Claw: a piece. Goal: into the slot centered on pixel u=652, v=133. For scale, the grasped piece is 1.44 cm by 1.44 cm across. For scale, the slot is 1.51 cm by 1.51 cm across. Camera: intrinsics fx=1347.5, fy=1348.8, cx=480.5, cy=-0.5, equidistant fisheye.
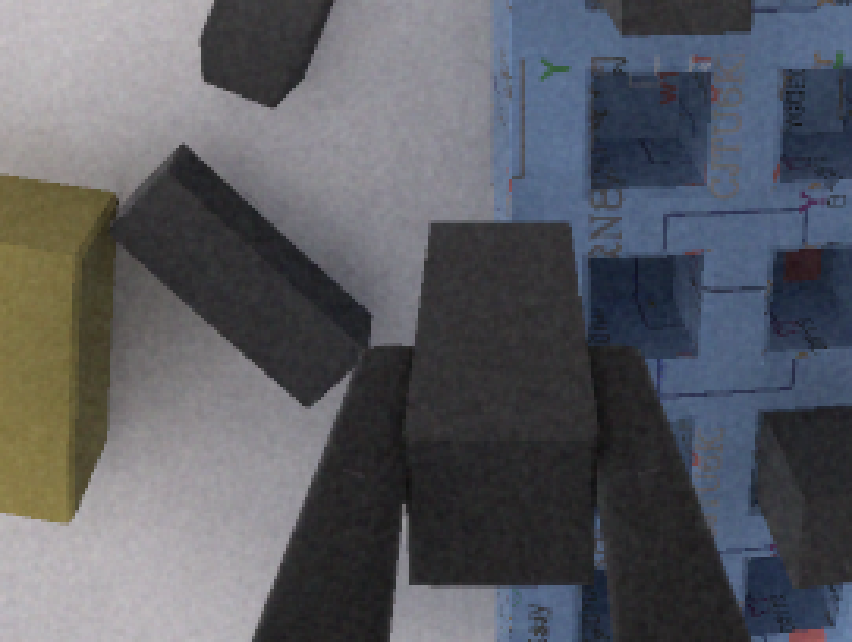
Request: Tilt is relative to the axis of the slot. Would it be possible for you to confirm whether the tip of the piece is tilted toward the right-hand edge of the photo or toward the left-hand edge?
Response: It is tilted toward the right-hand edge.
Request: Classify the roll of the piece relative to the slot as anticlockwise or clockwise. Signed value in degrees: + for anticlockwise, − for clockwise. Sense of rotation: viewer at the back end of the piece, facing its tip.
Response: 0
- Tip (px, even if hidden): (500, 284)
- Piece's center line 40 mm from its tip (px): (501, 494)
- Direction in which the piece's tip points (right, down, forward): [0.01, -0.21, 0.98]
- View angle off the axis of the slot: 20°
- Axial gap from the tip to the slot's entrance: 31 mm
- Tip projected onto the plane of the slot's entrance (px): (487, 187)
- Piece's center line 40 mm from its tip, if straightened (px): (528, 487)
